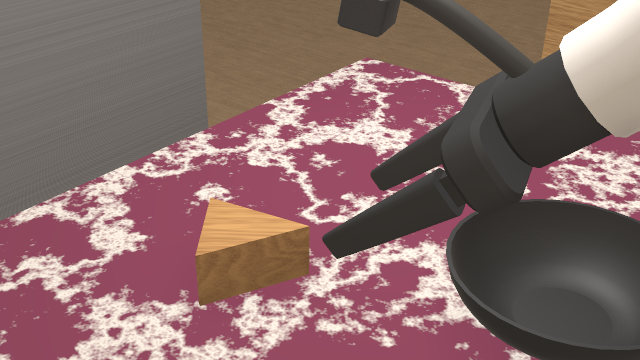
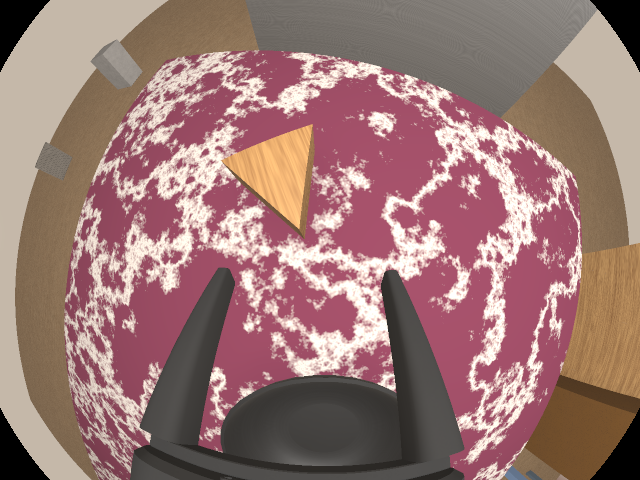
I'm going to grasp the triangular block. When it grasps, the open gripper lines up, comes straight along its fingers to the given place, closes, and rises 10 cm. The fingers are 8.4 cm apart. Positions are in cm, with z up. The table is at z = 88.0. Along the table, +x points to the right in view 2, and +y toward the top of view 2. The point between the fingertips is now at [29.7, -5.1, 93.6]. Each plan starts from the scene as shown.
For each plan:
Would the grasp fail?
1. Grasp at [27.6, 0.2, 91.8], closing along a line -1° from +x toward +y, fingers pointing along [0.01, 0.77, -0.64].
Yes.
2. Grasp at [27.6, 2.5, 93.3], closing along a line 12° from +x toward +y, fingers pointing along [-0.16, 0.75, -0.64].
Yes.
